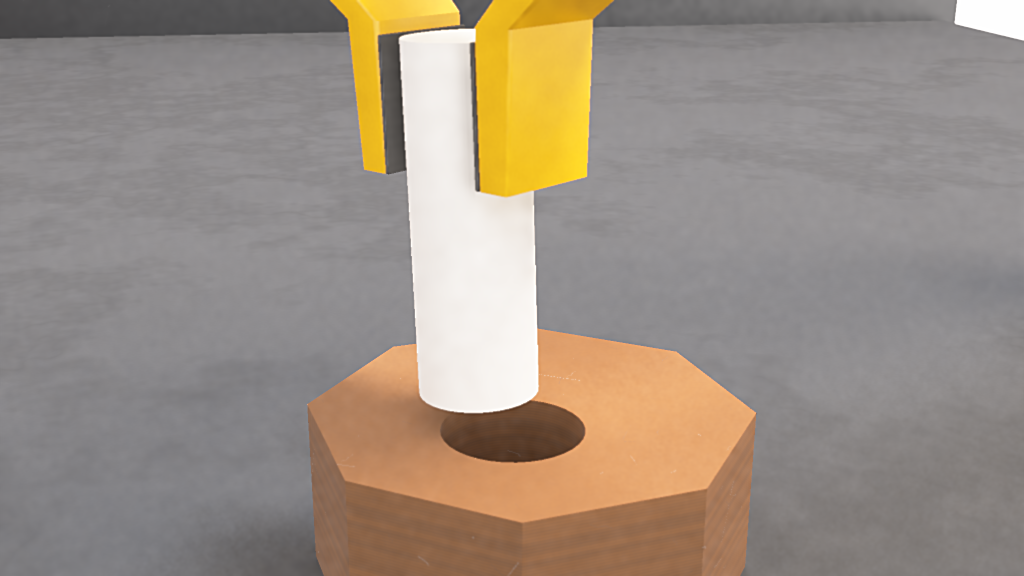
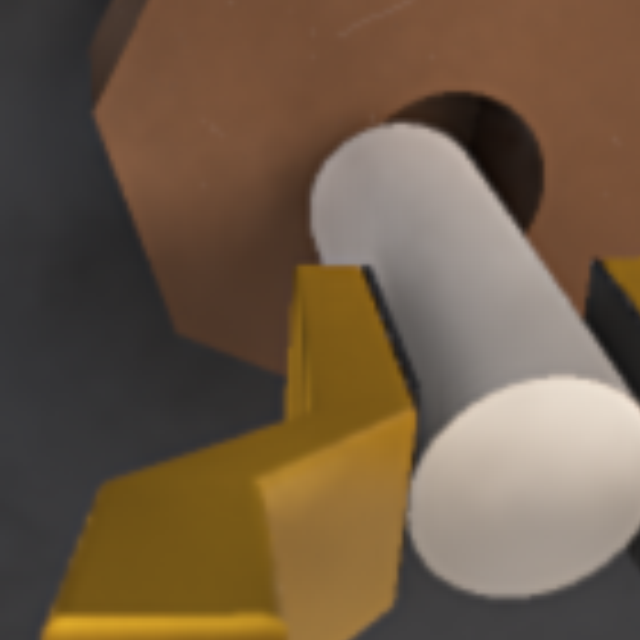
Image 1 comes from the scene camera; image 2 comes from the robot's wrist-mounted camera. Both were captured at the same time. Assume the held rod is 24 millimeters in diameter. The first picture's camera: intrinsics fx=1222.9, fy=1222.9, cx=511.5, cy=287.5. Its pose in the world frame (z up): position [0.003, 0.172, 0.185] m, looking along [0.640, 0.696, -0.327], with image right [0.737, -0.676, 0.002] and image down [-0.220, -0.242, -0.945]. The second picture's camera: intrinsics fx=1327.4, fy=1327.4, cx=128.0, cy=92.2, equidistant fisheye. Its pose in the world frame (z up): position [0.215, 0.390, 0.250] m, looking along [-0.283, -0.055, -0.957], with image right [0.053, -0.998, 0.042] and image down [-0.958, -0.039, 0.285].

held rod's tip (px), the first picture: [478, 388]
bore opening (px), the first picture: [512, 429]
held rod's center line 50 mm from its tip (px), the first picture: [468, 143]
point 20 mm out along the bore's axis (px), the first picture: [513, 335]
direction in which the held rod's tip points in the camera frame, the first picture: [0.03, 0.95, 0.30]
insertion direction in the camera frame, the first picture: [0.00, 0.95, 0.33]
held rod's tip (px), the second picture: [396, 207]
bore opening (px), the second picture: [449, 188]
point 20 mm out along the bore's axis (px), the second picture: [490, 243]
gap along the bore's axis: 5.9 mm
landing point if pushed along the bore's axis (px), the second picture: [386, 192]
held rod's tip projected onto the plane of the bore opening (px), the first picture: [479, 415]

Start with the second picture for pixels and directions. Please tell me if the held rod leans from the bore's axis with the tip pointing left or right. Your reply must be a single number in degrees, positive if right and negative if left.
+2.4
